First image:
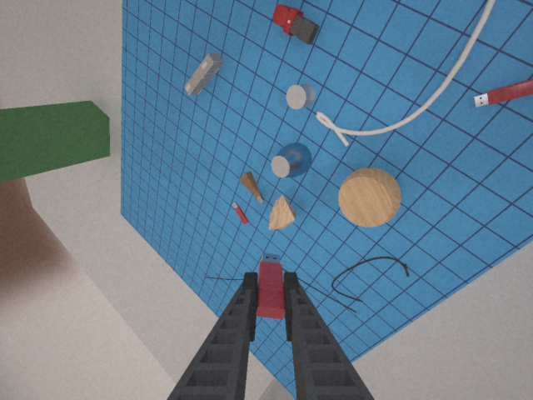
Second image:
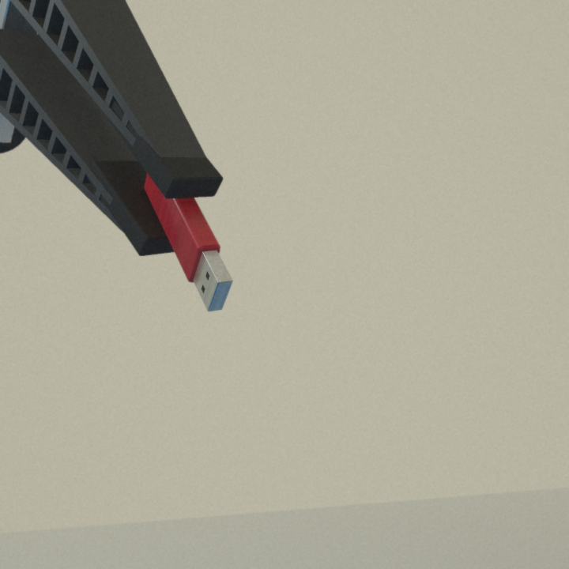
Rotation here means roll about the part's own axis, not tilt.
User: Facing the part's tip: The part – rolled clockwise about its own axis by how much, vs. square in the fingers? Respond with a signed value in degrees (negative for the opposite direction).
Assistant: -10

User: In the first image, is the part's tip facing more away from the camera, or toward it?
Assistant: away

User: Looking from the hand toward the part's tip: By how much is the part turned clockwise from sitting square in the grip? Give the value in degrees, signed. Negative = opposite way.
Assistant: 10

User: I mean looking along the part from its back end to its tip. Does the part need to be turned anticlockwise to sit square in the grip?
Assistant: yes

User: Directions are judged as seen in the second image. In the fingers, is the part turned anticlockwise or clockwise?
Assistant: anticlockwise
